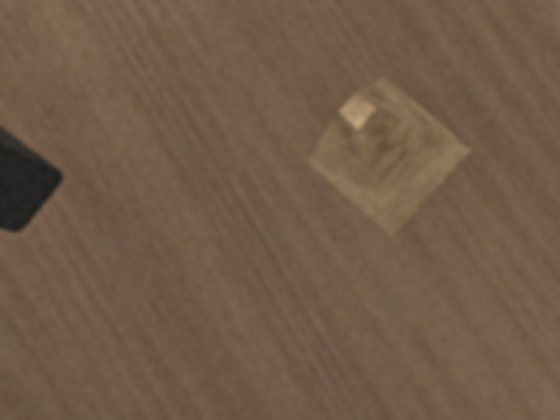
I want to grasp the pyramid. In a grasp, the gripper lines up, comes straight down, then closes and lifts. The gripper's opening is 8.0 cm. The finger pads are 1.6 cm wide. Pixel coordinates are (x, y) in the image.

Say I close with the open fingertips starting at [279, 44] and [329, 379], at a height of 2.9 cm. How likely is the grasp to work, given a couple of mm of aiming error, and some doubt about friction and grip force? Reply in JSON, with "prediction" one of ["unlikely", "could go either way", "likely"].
{"prediction": "unlikely"}
